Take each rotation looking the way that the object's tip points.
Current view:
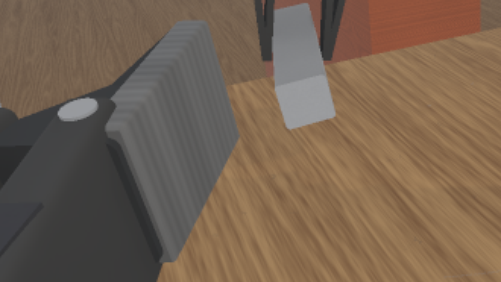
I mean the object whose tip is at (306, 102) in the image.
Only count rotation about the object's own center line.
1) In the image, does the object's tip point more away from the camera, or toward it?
toward

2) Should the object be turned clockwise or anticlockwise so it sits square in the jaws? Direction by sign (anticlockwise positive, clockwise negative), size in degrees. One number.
17
